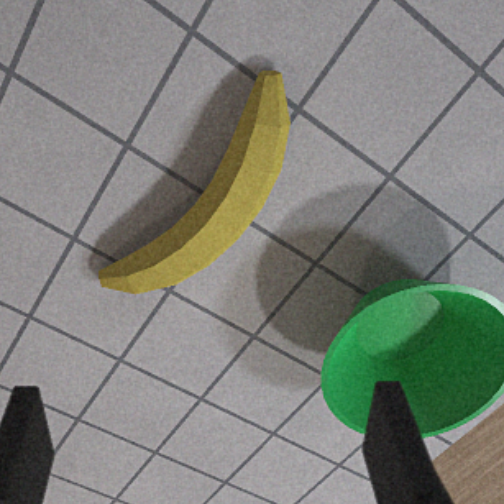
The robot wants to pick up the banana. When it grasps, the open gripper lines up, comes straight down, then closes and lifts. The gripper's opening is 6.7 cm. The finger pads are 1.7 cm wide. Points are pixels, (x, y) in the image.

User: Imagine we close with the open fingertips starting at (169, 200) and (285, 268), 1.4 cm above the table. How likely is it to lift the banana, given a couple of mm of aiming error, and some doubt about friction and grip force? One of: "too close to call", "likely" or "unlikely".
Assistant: too close to call
